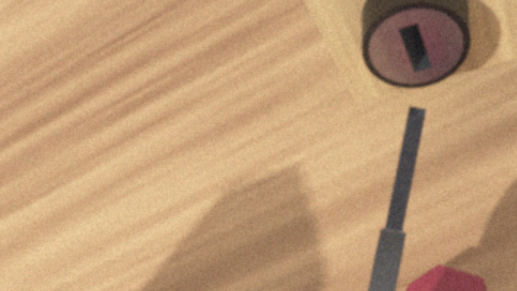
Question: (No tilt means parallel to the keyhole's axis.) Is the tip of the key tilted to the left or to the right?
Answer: The tip is tilted to the right.
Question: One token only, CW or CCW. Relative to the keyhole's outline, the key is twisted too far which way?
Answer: CW
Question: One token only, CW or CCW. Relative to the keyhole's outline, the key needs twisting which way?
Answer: CCW
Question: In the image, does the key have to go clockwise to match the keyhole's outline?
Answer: No.
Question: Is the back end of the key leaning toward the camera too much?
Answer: No
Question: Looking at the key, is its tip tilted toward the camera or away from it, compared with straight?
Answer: toward
